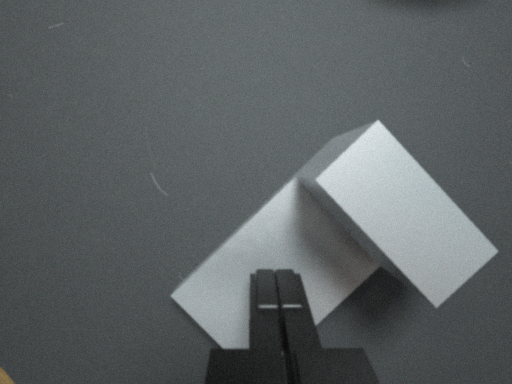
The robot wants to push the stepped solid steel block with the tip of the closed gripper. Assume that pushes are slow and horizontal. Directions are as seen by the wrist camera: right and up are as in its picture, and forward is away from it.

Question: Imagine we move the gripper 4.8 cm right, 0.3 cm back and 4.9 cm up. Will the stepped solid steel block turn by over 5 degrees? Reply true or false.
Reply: false

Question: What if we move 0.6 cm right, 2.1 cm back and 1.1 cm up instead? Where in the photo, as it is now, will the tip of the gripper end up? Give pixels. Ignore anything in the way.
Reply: (292, 275)

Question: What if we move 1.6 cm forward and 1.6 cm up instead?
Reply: (272, 246)
